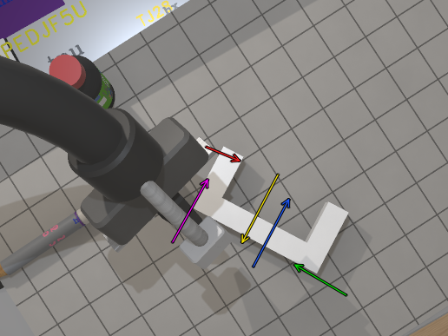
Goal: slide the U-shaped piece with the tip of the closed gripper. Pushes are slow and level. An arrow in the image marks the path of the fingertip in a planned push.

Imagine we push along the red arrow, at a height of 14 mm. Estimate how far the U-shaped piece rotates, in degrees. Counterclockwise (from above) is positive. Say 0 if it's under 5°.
-10
